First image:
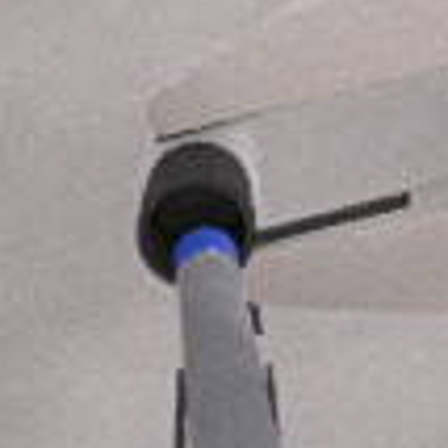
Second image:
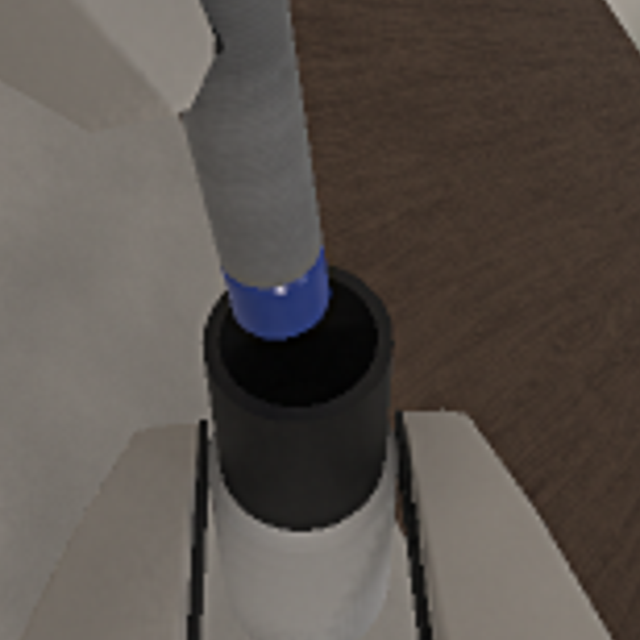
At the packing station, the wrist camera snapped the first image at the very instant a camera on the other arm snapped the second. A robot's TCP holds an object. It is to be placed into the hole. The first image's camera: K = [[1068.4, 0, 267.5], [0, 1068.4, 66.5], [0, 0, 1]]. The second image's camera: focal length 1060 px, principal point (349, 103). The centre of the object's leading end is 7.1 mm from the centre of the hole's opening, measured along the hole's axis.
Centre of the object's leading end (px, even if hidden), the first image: (205, 255)
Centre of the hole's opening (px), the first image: (196, 232)
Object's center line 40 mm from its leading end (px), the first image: (227, 399)
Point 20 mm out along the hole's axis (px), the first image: (193, 280)
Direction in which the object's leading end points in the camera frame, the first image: [-0.12, -0.22, 0.97]
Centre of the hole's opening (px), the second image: (298, 336)
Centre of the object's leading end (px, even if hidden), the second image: (281, 301)
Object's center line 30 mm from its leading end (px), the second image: (233, 64)
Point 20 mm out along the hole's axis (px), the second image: (293, 197)
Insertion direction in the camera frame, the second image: [-0.01, 0.73, 0.68]
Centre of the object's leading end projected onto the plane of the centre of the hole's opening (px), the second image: (283, 346)
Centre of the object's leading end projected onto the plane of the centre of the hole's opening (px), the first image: (205, 239)
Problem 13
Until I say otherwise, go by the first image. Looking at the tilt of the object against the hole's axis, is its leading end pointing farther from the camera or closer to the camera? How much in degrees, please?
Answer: Closer, 4°
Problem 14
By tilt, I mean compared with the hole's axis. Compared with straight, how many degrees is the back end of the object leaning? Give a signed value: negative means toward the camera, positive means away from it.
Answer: +4°
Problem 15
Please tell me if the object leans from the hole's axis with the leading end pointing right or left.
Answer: Left
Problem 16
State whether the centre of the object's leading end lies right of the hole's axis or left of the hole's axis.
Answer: Right
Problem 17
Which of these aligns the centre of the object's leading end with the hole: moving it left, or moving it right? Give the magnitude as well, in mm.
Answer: Left, 1.5 mm
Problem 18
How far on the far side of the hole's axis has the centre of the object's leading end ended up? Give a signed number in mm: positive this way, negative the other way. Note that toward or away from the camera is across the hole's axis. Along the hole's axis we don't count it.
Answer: 1.0
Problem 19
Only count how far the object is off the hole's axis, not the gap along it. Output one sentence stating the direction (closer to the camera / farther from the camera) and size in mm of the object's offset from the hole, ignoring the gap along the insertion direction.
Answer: The object is 1.0 mm farther from the camera.
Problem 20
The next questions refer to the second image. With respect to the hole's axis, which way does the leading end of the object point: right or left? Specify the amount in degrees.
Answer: Right, 5°
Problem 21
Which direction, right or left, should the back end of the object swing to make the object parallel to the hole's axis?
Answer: Right
